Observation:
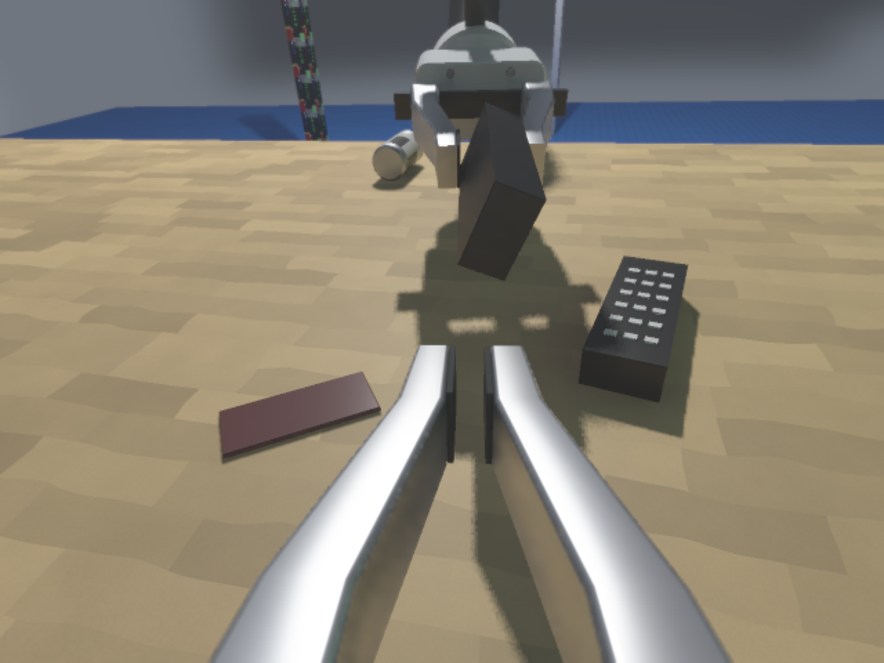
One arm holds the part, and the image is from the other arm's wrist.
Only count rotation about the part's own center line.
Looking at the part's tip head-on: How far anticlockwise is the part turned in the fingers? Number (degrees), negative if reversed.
-22

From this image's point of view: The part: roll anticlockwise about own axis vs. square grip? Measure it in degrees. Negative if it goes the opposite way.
-22

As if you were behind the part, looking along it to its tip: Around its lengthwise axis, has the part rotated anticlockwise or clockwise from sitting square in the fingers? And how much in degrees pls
22 degrees anticlockwise
